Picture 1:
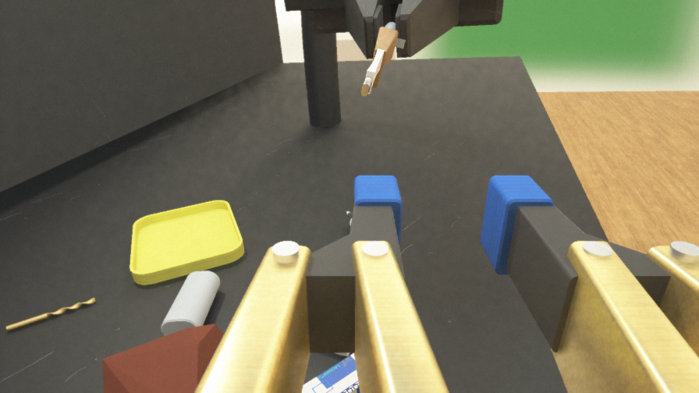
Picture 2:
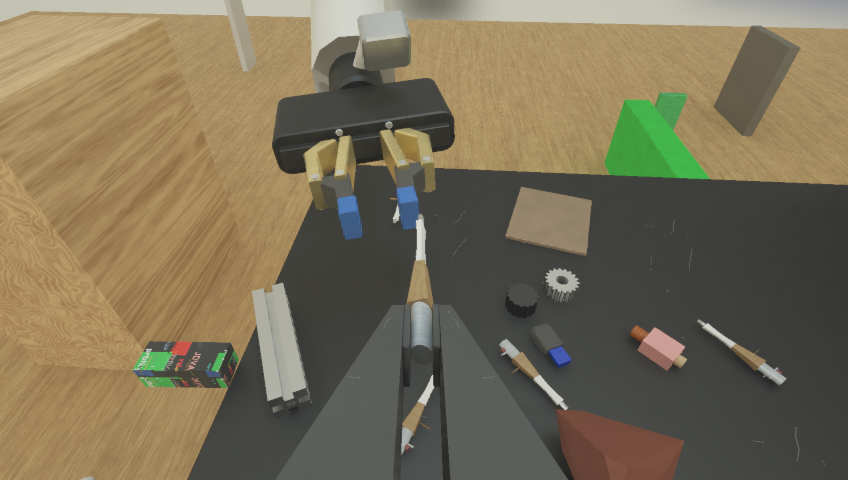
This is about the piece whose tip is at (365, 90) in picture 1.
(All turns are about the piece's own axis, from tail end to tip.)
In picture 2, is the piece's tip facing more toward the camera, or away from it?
away

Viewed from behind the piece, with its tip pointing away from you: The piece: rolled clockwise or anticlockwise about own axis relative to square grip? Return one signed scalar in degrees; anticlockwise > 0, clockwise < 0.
+16.4

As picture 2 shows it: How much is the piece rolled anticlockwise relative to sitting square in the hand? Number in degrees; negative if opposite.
+16.4

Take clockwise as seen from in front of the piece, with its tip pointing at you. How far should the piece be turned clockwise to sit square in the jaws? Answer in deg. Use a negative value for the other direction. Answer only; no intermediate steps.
-16.4
